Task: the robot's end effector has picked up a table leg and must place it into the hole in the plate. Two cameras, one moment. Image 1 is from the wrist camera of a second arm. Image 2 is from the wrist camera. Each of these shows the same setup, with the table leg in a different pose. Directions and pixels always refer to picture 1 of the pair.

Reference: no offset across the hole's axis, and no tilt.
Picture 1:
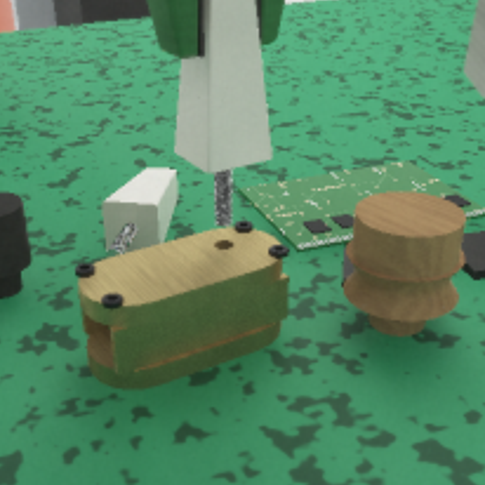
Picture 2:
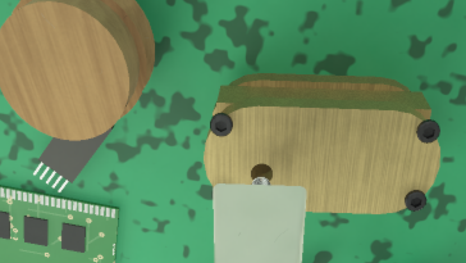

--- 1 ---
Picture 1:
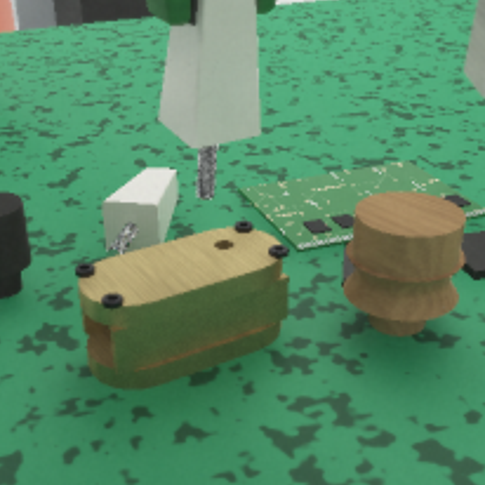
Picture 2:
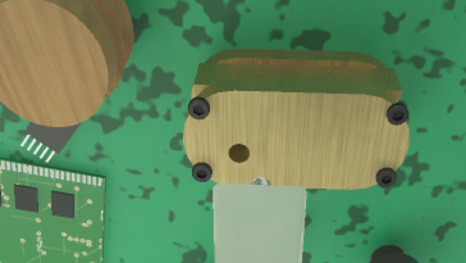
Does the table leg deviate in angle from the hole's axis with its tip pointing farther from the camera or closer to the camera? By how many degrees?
6° farther
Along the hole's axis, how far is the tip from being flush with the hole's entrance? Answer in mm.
20.2 mm

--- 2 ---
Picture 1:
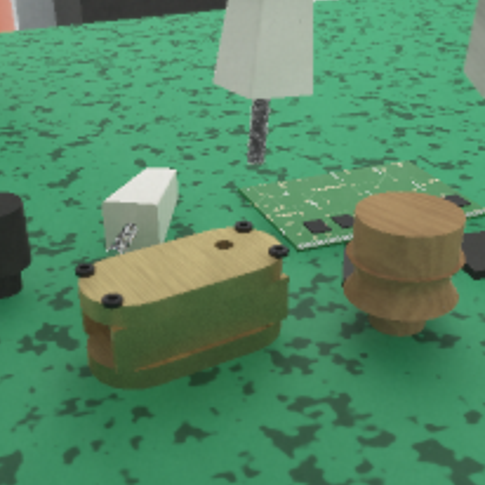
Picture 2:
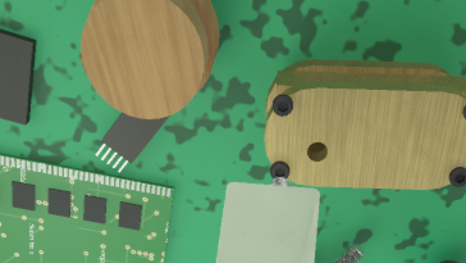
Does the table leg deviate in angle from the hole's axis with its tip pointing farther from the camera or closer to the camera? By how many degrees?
3° closer
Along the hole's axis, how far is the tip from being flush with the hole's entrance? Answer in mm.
27.1 mm
